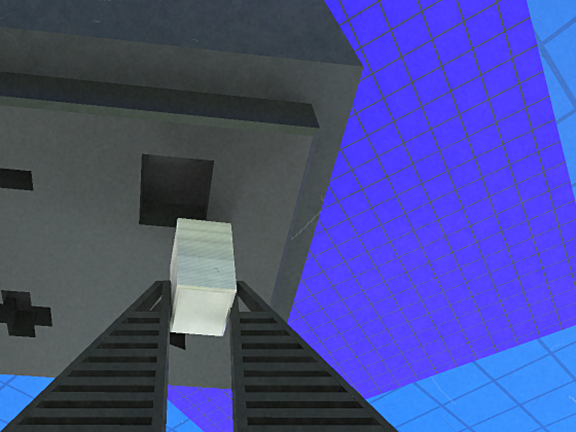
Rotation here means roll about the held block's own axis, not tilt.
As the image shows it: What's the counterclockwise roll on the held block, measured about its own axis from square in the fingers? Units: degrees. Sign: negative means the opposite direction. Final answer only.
-9
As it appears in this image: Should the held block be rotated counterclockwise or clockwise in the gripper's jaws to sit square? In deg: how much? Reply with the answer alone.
Counterclockwise, 9°
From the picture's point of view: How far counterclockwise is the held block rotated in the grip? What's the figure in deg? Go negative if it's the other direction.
-9
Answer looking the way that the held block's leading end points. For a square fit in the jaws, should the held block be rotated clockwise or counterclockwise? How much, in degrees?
Counterclockwise, 9°
